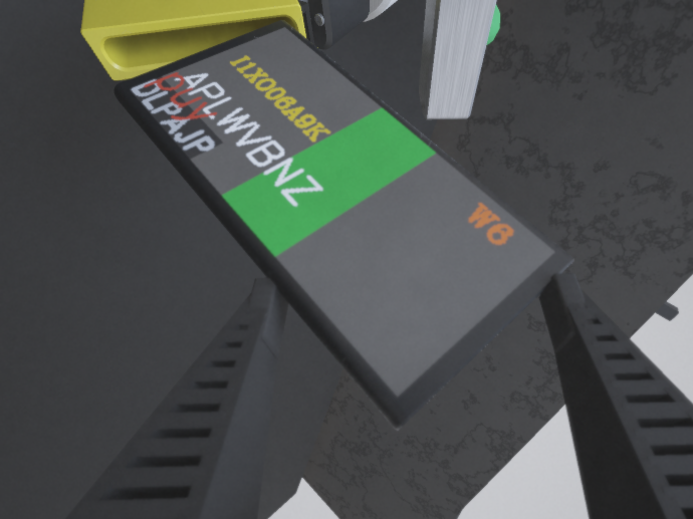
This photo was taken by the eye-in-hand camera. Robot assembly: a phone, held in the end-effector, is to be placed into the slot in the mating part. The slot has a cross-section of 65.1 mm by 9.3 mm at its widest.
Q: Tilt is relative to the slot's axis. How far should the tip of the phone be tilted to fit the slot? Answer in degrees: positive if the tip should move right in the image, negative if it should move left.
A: +22°
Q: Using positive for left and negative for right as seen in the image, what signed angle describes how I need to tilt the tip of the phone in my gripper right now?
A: -22°
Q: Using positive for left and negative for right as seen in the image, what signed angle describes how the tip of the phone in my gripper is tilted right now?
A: 22°
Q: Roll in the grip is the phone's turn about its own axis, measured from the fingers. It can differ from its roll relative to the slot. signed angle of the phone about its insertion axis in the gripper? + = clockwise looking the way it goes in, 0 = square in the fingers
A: +5°
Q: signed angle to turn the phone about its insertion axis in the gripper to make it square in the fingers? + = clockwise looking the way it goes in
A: -5°
